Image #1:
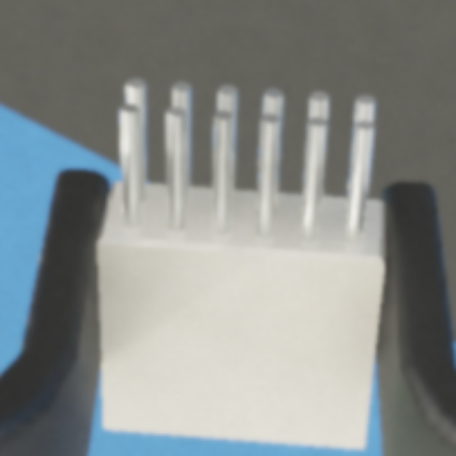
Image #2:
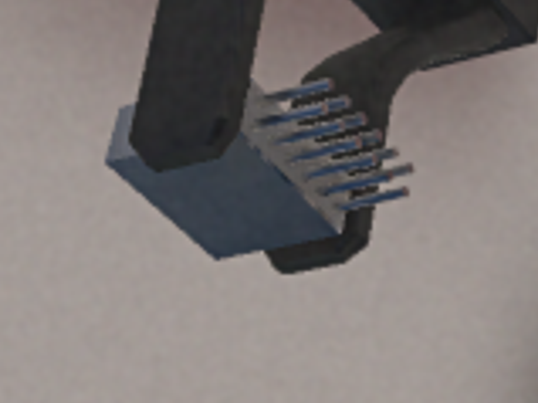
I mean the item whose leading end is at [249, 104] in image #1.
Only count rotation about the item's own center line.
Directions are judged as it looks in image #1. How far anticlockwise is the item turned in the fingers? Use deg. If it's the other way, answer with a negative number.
-3

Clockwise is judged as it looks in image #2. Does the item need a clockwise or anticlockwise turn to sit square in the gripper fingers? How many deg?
Anticlockwise, 3 deg

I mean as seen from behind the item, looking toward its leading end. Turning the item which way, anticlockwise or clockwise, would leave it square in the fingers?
Clockwise
